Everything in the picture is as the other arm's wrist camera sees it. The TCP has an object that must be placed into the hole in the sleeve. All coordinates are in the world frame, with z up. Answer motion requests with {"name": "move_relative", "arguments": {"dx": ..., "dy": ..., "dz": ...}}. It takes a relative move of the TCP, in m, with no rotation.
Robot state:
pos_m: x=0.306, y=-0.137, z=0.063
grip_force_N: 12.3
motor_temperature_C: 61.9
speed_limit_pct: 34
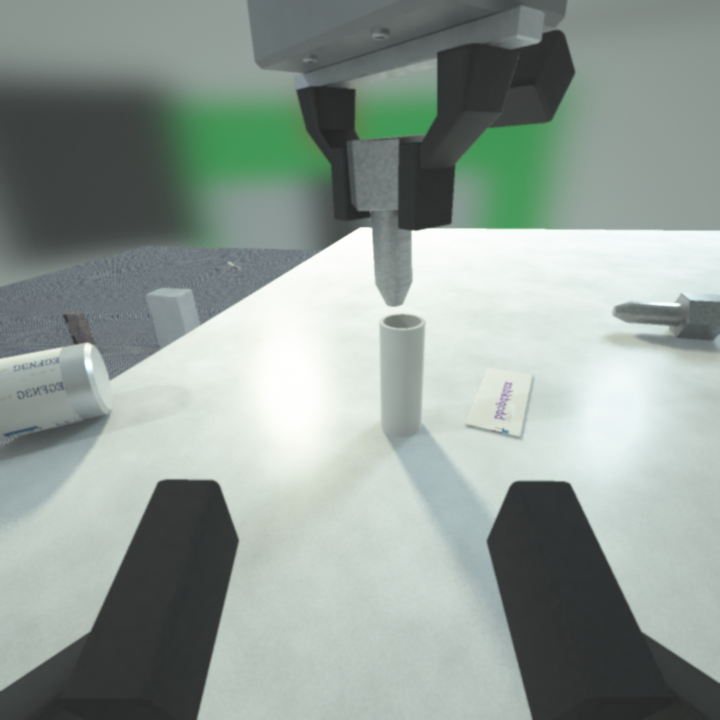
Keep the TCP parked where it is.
{"name": "move_relative", "arguments": {"dx": 0.000, "dy": 0.000, "dz": 0.000}}
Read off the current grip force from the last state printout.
12.3 N
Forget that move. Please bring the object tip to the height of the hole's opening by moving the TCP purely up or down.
{"name": "move_relative", "arguments": {"dx": 0.000, "dy": 0.000, "dz": -0.009}}
